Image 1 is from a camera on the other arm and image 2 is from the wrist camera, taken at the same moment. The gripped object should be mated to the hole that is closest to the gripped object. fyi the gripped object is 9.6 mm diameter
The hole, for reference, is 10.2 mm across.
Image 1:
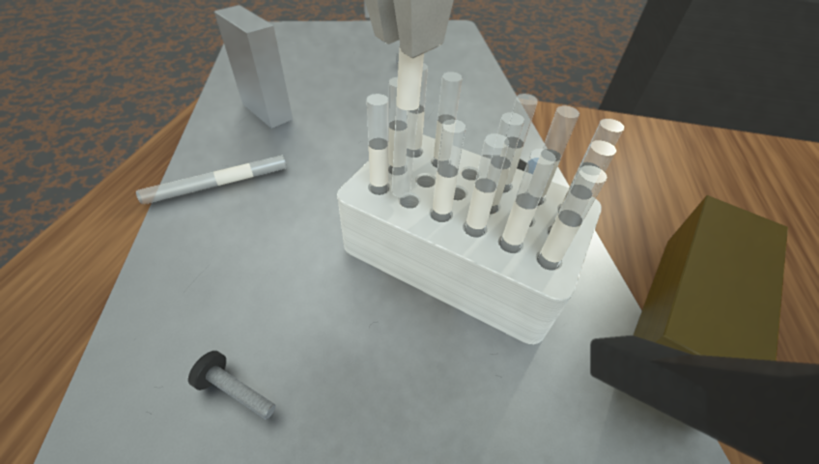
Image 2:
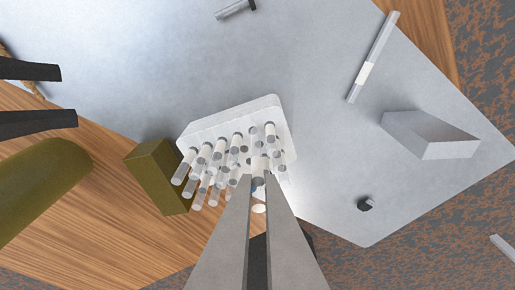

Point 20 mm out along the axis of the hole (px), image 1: (411, 170)

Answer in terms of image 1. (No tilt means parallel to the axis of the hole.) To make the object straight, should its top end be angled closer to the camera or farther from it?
It should be angled closer to the camera.

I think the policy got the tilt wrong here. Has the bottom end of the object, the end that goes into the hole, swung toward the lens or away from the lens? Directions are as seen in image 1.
toward

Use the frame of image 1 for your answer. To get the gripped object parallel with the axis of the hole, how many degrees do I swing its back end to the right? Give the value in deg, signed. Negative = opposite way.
-2

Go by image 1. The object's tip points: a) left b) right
a

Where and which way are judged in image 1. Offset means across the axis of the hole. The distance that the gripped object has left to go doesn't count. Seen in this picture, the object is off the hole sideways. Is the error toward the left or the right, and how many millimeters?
Toward the left, 4.5 mm

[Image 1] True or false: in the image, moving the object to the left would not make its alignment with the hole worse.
False
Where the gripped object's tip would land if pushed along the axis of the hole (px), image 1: (400, 201)
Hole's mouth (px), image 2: (253, 131)
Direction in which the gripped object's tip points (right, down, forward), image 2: [-0.05, -0.58, 0.81]

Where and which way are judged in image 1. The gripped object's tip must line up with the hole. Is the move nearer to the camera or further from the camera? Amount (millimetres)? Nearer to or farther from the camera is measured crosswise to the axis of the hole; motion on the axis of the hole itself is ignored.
Further, 1.1 mm
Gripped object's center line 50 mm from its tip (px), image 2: (256, 162)
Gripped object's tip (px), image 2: (255, 130)
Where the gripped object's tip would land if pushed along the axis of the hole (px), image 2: (255, 127)
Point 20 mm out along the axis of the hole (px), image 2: (252, 140)
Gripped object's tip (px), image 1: (400, 192)
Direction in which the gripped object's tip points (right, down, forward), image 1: [-0.07, 0.73, 0.68]
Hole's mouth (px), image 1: (409, 200)

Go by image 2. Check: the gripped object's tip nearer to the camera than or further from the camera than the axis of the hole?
Nearer
